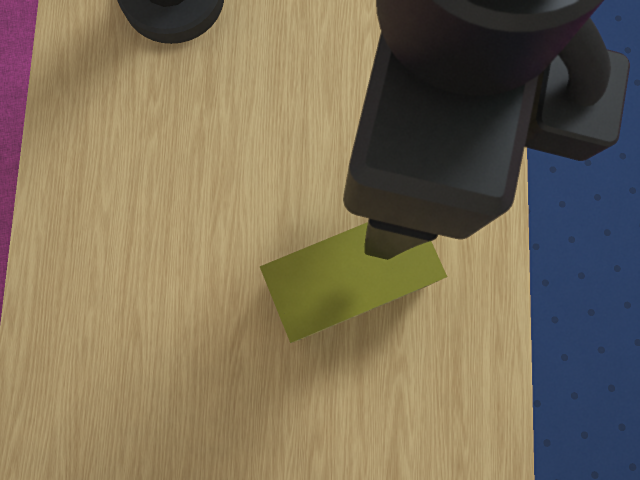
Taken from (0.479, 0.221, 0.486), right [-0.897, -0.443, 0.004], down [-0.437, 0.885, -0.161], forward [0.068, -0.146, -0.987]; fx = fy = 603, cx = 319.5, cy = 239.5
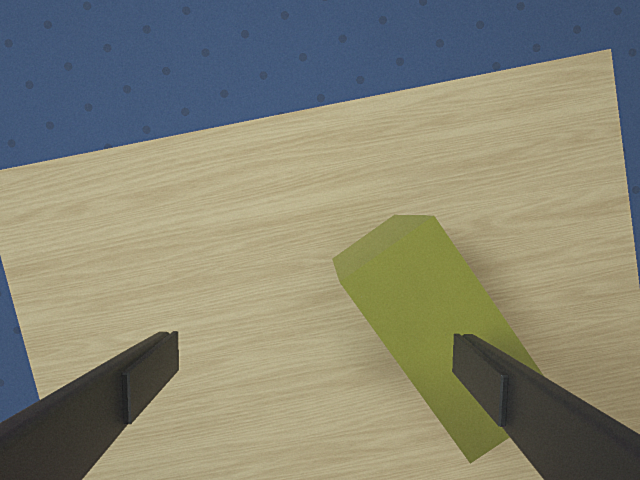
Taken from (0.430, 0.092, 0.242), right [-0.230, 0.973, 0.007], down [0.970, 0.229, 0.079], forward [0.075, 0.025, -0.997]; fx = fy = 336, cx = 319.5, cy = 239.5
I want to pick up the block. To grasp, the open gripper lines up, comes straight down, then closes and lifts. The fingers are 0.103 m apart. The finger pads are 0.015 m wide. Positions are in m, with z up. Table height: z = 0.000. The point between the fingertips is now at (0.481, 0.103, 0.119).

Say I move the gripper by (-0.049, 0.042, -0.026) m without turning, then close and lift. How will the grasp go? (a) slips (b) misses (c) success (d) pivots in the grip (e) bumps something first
b

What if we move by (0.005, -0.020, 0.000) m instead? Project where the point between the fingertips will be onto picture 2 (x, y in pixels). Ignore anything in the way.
(261, 352)
